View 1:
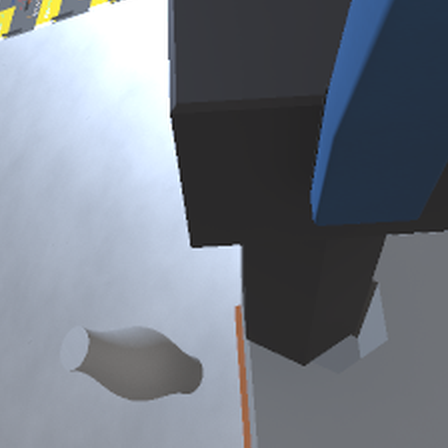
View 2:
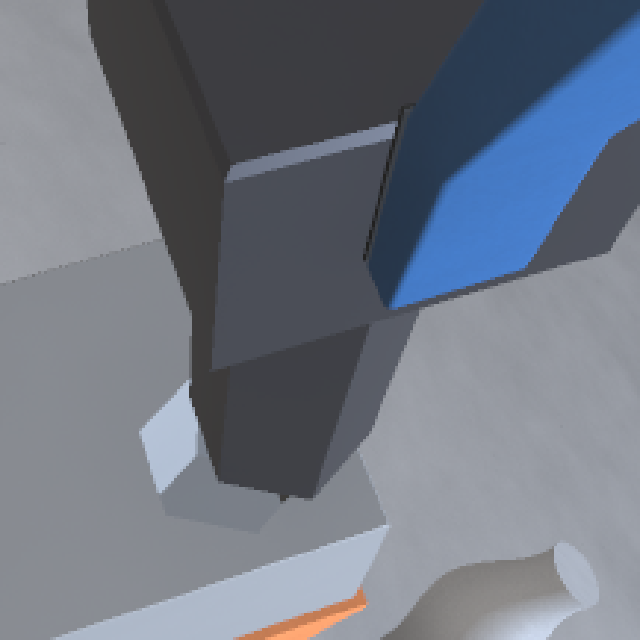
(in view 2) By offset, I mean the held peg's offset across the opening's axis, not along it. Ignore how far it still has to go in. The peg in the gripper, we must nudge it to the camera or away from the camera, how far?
To the camera, 5 mm.

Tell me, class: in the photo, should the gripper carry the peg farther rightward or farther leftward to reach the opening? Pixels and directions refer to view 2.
It should carry it farther leftward.

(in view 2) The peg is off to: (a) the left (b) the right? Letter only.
b
